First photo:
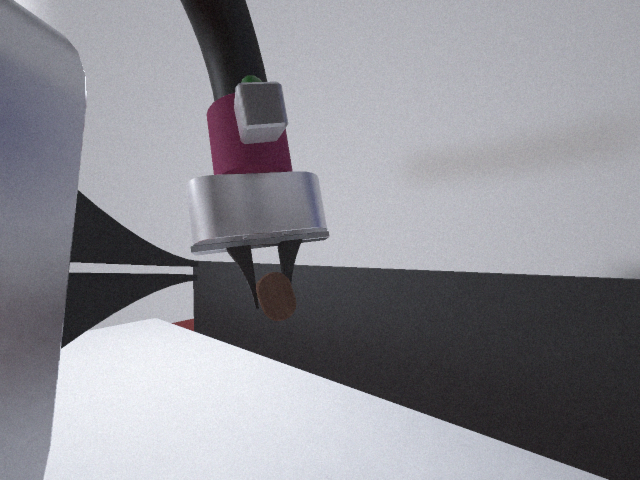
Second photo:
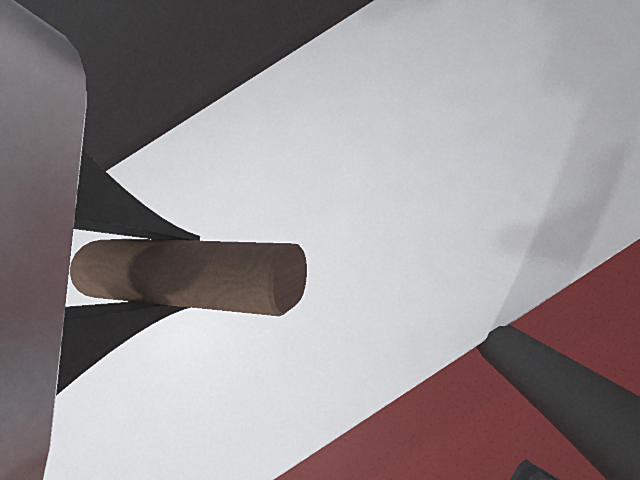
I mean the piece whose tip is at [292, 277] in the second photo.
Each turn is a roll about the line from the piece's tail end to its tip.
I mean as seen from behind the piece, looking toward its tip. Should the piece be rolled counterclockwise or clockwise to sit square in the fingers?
Counterclockwise

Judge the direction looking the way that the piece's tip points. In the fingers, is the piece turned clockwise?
Yes

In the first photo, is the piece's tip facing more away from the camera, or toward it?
Toward
